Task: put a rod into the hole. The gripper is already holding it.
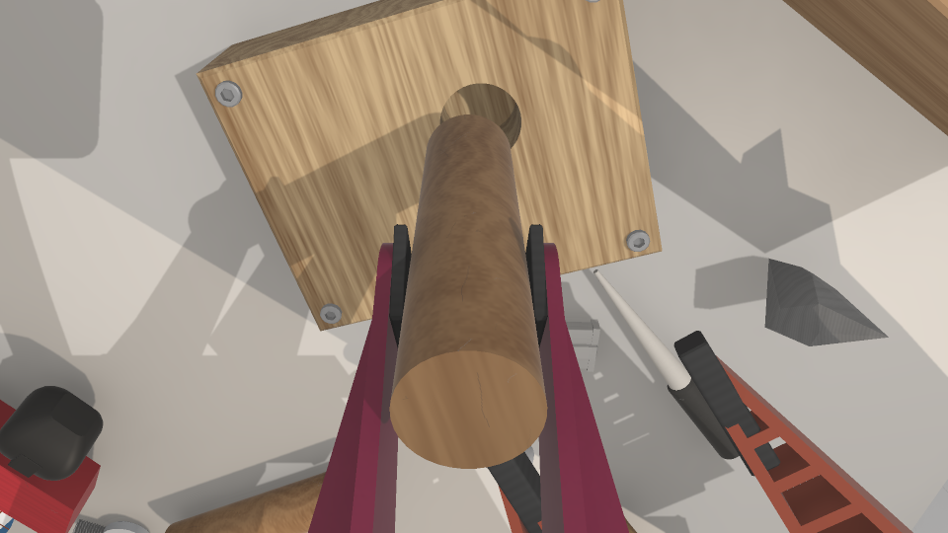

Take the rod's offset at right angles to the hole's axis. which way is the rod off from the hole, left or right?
left

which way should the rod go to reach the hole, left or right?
right

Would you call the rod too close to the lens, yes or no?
No
